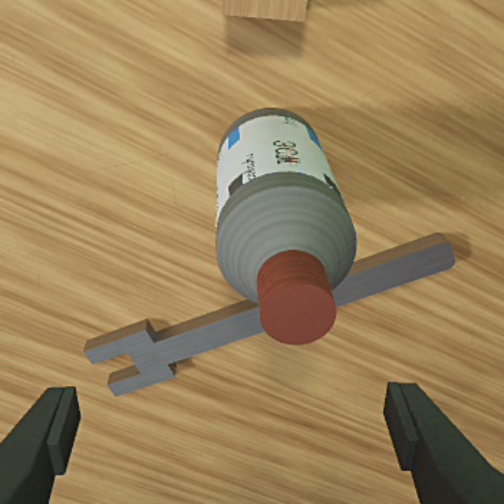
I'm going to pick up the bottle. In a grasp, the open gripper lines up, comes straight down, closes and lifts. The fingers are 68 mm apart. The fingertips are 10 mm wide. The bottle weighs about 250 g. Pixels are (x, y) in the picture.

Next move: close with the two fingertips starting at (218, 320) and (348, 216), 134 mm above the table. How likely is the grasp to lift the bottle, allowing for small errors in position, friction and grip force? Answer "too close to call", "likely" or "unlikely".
too close to call
